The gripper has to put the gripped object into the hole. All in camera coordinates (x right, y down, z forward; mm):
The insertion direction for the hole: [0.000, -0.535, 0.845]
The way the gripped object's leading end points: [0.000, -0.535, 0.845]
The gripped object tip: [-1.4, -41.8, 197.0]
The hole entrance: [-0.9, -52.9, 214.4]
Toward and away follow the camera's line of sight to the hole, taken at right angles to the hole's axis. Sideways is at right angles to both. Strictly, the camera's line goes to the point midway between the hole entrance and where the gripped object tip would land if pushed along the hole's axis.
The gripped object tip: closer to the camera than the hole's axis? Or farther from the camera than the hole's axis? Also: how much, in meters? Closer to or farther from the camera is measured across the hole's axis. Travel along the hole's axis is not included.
0.0000 m
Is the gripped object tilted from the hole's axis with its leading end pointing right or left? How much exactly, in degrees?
0 deg
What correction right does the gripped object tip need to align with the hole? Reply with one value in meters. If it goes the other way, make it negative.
0.0004
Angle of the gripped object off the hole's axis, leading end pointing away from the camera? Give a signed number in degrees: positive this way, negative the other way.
0
